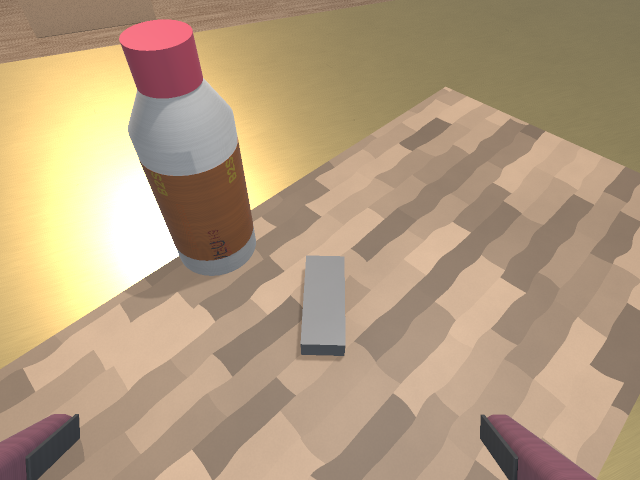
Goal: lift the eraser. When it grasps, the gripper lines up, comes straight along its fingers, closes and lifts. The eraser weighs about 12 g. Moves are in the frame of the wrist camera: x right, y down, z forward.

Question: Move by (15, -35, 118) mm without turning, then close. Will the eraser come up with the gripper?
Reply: No

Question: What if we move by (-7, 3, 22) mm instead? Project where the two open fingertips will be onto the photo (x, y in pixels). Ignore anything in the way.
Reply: (98, 403) and (431, 403)

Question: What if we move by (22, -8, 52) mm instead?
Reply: (215, 345) and (484, 345)

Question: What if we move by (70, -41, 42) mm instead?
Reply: (338, 261) and (626, 262)

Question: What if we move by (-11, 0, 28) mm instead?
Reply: (96, 387) and (413, 387)
